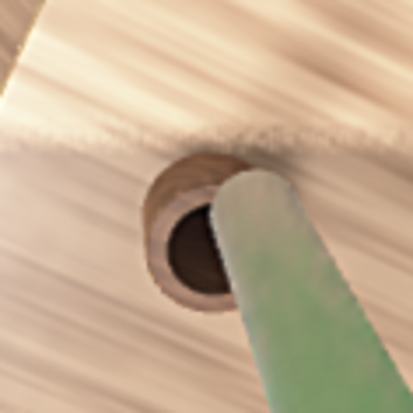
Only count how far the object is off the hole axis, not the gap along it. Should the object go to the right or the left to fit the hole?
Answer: It should go to the left.
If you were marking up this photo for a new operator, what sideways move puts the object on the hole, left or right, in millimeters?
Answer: Left, 5 mm
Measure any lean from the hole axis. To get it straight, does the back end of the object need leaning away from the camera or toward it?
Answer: Away from the camera
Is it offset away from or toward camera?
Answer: Toward
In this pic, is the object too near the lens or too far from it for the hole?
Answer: Too near
